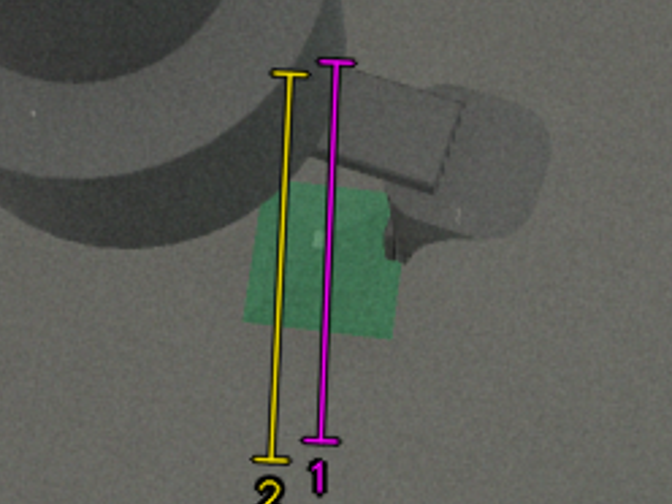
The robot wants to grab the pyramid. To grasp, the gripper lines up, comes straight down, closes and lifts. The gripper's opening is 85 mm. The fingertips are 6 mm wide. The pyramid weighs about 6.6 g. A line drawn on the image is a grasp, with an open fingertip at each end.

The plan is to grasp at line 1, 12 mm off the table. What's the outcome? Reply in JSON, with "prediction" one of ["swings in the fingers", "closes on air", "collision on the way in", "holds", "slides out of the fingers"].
{"prediction": "slides out of the fingers"}
